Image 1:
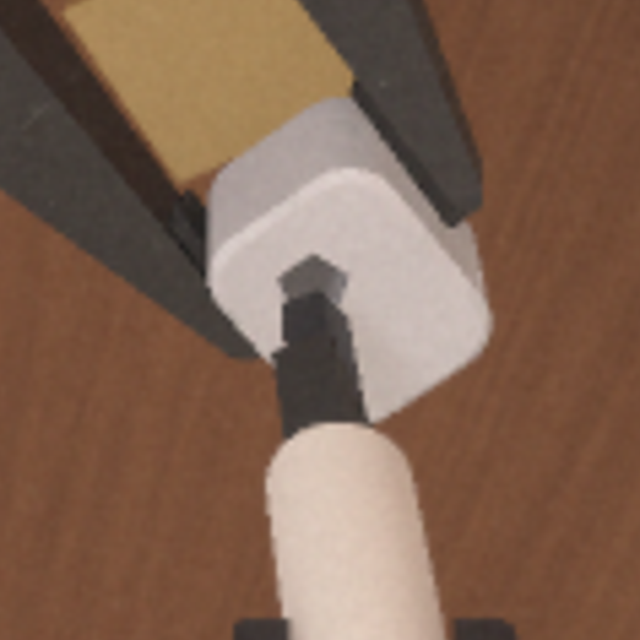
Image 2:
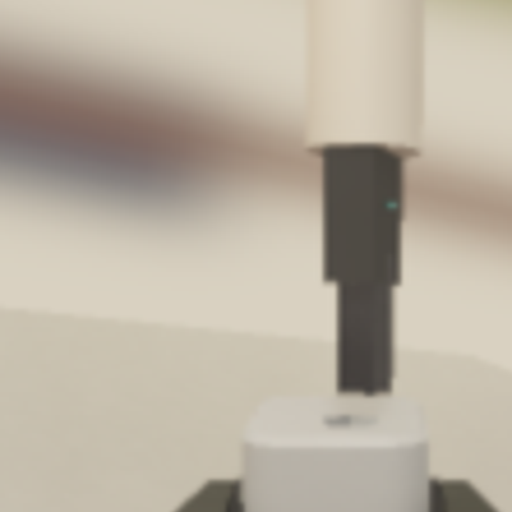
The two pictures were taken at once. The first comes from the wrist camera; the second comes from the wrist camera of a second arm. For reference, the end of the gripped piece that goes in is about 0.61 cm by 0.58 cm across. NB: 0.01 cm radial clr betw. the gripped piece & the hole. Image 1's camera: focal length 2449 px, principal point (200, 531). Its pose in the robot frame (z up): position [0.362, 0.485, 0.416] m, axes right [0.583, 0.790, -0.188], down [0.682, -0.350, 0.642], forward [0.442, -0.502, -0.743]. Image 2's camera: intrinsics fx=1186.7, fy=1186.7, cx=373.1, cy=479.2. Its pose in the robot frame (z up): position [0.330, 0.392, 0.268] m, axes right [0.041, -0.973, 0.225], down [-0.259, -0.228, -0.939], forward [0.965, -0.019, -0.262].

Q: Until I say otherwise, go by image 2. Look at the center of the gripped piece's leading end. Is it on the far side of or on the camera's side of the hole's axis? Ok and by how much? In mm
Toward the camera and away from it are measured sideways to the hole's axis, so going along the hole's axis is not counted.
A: Far side, 1 mm
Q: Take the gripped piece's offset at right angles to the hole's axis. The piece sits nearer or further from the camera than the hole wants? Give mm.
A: Further, 1 mm.
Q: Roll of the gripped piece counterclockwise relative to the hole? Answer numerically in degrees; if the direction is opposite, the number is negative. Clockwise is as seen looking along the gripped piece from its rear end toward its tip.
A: -15.7
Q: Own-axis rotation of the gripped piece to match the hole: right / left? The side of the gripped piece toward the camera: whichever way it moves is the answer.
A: Right
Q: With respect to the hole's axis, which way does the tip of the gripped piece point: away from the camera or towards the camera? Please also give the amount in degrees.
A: Towards, 6.5°
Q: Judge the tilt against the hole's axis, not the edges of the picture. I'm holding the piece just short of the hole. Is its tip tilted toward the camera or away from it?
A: Toward the camera.
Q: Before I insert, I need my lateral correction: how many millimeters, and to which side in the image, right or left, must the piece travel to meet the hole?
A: 1 mm, left
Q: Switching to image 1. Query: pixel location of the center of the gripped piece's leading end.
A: (311, 317)
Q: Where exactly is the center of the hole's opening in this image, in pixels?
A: (313, 287)
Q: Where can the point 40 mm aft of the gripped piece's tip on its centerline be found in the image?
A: (362, 619)
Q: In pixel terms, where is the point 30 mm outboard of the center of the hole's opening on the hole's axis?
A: (328, 469)
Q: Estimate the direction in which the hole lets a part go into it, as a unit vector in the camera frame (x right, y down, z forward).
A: [0.00, -0.55, 0.83]
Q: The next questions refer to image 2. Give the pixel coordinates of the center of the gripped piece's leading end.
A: (361, 393)
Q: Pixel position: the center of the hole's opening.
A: (350, 421)
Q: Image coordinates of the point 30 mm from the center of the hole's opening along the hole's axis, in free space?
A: (349, 114)
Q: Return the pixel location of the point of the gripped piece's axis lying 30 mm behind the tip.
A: (365, 90)
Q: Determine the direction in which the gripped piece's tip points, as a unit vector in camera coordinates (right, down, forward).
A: [-0.01, 0.99, 0.14]
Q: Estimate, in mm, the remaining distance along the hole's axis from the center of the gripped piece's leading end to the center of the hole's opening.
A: 3 mm
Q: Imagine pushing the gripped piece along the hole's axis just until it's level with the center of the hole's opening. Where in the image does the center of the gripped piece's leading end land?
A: (362, 419)
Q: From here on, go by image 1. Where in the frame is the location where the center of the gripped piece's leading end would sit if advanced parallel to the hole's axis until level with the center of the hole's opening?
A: (310, 302)
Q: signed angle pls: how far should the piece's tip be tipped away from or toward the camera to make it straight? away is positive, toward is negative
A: +5.9°
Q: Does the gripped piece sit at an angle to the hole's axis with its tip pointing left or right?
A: Left
